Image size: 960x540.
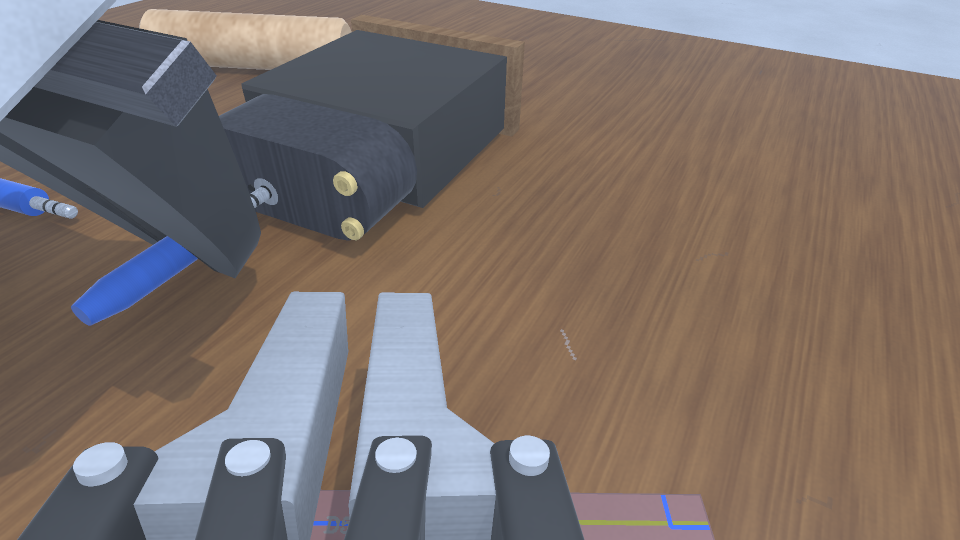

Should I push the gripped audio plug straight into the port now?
Yes. It's lined up and straight, so push it straight in.

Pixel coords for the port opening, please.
[266, 191]

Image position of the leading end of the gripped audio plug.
[265, 192]

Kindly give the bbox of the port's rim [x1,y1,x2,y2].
[260, 185, 272, 198]

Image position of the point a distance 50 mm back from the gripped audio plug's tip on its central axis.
[85, 312]

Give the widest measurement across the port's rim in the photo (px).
16 px

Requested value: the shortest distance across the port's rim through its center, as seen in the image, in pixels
8 px

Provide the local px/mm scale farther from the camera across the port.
2.2

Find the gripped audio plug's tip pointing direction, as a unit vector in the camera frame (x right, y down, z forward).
[0.44, -0.57, 0.70]

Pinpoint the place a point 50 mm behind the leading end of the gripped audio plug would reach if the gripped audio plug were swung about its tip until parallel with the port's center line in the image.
[87, 313]

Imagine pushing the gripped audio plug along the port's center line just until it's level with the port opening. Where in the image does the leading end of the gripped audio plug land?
[266, 191]
